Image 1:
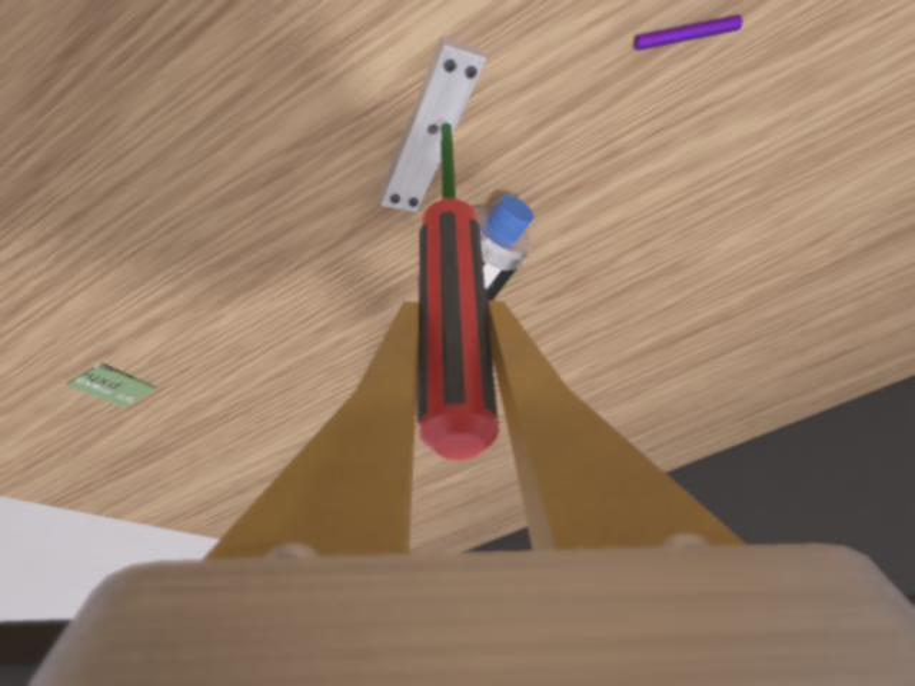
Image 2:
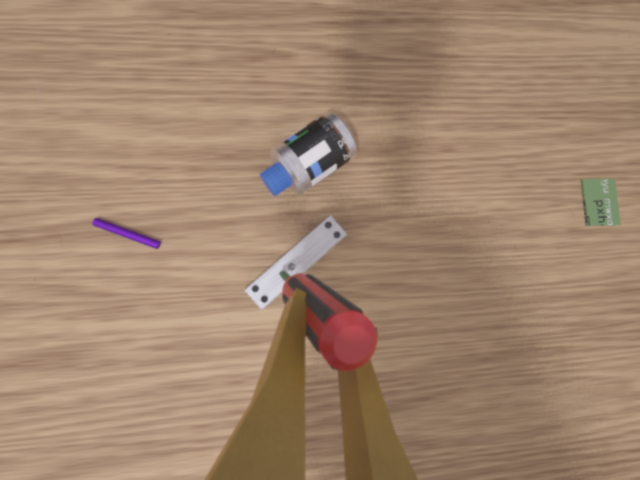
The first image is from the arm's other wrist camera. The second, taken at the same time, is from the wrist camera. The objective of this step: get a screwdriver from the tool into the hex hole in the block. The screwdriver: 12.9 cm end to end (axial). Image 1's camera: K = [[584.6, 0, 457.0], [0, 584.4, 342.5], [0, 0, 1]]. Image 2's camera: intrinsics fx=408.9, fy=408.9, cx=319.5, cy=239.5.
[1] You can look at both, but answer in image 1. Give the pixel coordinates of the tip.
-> (446, 127)
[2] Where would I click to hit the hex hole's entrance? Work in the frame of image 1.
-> (433, 129)
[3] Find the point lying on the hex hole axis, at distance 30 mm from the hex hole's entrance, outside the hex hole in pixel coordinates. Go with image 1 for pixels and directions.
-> (451, 182)
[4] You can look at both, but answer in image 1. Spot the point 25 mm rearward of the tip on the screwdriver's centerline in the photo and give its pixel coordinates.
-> (447, 166)
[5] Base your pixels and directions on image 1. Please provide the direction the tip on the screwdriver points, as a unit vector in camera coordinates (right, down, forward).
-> [-0.03, -0.75, 0.66]
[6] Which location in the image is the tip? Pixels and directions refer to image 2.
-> (282, 273)
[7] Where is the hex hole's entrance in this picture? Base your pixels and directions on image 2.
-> (291, 266)
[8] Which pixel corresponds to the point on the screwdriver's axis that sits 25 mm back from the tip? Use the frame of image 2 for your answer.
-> (289, 280)
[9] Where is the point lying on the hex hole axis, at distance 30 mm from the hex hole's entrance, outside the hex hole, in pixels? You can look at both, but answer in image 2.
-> (293, 263)
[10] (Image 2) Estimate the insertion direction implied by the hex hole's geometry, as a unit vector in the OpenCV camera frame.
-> [-0.11, 0.12, 0.99]
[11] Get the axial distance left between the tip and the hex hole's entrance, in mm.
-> 8.4
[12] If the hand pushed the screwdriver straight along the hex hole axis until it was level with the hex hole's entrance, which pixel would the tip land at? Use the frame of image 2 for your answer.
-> (282, 274)
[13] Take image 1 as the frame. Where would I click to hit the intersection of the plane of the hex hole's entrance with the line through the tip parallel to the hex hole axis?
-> (441, 113)
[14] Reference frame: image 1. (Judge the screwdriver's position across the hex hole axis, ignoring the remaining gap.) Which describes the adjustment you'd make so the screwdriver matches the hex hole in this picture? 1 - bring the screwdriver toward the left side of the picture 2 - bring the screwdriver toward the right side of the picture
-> 1
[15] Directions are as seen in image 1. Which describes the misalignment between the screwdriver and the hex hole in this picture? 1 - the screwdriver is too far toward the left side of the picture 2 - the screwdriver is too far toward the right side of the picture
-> 2
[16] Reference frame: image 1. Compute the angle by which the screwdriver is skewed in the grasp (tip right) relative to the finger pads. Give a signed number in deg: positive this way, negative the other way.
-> 0
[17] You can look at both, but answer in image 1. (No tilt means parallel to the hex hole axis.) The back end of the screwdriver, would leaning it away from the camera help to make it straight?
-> Yes
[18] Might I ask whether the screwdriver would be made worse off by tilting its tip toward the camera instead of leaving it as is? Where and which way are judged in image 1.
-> No
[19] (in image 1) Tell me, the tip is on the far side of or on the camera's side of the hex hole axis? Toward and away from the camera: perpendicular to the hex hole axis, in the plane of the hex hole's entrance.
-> Camera's side
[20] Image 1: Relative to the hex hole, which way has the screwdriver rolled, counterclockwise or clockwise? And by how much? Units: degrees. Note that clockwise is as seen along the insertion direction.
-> Hard to tell from this view: probably between 17 deg counterclockwise and 49 deg counterclockwise. A closer look or another angle would help.
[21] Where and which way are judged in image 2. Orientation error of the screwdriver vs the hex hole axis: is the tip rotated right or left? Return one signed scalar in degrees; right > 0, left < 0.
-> -7
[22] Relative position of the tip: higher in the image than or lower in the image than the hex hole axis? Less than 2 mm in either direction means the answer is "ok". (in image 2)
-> Lower
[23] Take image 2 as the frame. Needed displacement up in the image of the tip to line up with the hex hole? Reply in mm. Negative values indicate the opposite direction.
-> 4.4
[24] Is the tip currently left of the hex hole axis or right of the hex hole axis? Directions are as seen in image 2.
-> Left
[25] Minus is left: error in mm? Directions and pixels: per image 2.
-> -5.4 mm
